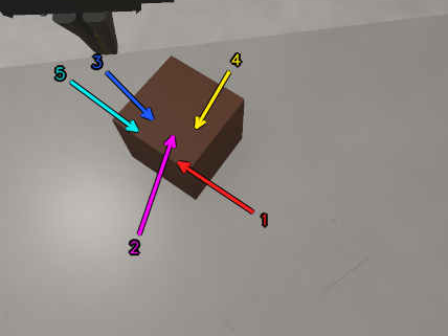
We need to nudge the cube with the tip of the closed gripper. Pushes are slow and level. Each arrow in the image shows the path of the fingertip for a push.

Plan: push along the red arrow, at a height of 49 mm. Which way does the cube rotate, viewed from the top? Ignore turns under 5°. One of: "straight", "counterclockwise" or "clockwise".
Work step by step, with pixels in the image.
The push goes from [252, 211] to [179, 163].
In the image, it goes mostly left.
The center of mass is at [183, 130]. Projected to the push's height, it's at [180, 117].
The push's line passes below the center of mass.
Pushing left, below the center of mass, turns it clockwise.
Answer: clockwise
